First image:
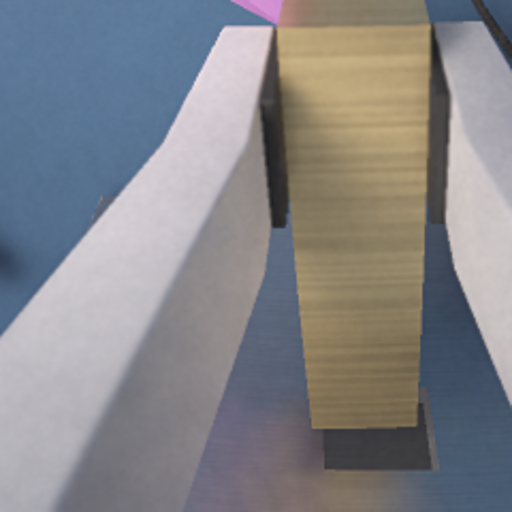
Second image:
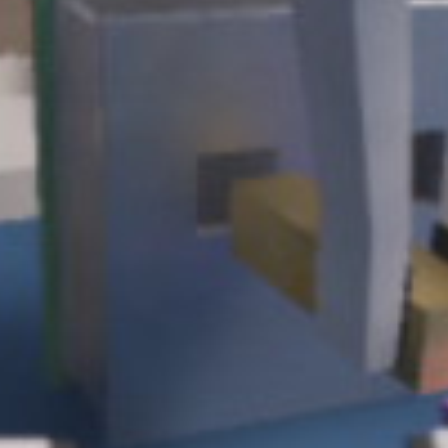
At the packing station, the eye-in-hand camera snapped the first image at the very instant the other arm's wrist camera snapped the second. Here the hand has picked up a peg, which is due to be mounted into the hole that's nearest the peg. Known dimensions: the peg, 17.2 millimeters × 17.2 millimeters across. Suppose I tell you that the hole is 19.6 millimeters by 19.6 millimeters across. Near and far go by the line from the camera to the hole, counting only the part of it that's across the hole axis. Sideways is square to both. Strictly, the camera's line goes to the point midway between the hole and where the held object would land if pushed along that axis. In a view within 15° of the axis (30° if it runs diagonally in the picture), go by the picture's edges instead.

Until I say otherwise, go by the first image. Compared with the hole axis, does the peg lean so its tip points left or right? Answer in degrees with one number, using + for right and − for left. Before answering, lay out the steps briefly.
Tip at (363, 389)
50 mm back along its center line: (356, 155)
If it were straight, that would be at (401, 156)
The difference has a component of 43.8 px left
At about 7.4 px/mm, that's 43.8 / 7.4 = 5.9 mm
Its rear end leans asin(5.9 / 50) = 7° that way, so its tip points right
=> +7
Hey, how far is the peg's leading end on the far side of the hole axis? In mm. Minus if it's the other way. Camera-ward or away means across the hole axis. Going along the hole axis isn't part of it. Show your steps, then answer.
The first image: tip at (363, 389), hole at (378, 426)
The second image: tip at (263, 213), hole at (237, 191)
Let g be the gap along the axis, d the offset away from the first image's camera, and s the offset to the right in the first image
s ≈ -3.9 mm
In the first image it looks 6.0 mm out along the axis: 0.6 g + 0.8 d + 0.02 s = 6.0
In the second image it looks -0.4 mm across the axis (down is positive): 0.84 d + 0.54 s = -0.4
Solving: g = 7.4 mm, d = 2.0 mm
=> +2.0
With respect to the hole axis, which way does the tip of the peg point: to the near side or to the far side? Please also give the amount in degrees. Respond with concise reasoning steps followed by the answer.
Tip at (363, 389)
50 mm back along its center line: (356, 155)
If it were straight, that would be at (401, 156)
The difference has a component of 4.7 px to the near side
At about 4.01 px/mm, that's 4.7 / 4.01 = 1.2 mm
Its rear end leans asin(1.2 / 50) = 1° that way, so its tip points to the far side
=> far side, 1°
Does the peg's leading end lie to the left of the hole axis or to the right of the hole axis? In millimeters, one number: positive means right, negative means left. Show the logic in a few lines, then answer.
Tip at (363, 389), hole at (378, 426)
Gap along the axis ≈ 7.4 mm
Pushed straight in, it lands at (358, 414)
Its miss has a component of 21.8 px left
Scale that way ≈ 5.63 px/mm
Offset = 21.8 / 5.63 = 3.9 mm
=> -3.9
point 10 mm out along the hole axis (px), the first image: (385, 393)
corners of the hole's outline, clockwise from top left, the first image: (322, 384), (427, 386), (439, 470), (323, 469)
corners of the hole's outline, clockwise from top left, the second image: (197, 155), (278, 146), (274, 226), (196, 236)
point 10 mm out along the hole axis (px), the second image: (254, 207)
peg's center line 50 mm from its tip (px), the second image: (390, 298)
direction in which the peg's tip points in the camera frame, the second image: [-0.51, -0.42, 0.75]
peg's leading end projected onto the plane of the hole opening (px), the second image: (250, 201)
